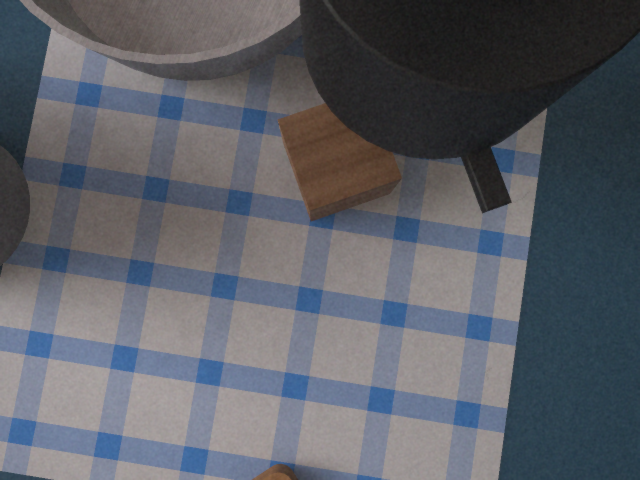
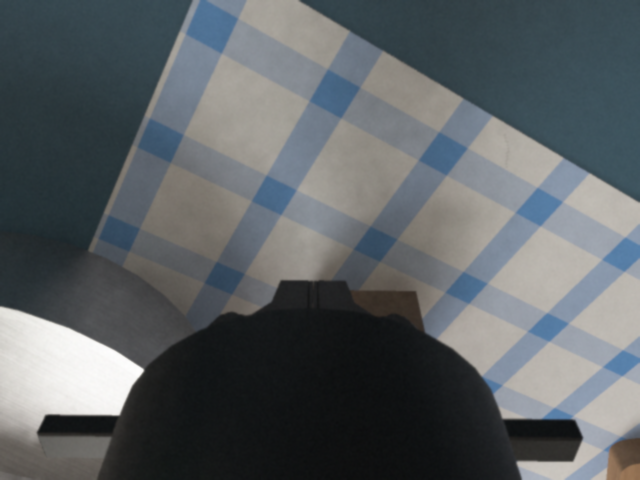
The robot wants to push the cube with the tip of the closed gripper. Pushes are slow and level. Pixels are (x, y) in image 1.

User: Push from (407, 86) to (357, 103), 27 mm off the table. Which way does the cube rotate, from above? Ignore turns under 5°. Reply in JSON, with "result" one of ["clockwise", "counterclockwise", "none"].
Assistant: {"result": "counterclockwise"}

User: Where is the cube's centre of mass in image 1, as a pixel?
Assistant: (337, 159)
